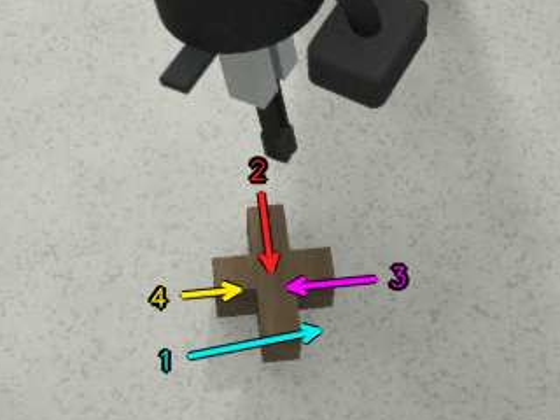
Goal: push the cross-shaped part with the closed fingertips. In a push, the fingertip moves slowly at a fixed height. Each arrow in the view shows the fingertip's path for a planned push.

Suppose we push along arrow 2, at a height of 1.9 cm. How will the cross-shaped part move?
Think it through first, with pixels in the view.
The push goes from (261, 194) to (270, 269).
In the view, it goes mostly down.
The center of mass is at (273, 282).
The push's line passes through the center of mass.
Pushing down, through the center of mass, slides it with almost no turn.
Answer: It slides along with almost no turn.
